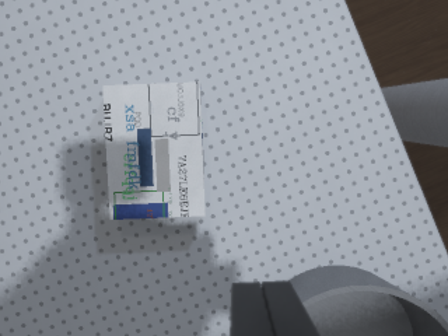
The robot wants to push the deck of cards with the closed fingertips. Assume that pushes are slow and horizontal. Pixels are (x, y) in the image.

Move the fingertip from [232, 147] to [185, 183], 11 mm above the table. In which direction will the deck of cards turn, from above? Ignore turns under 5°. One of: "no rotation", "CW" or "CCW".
CW
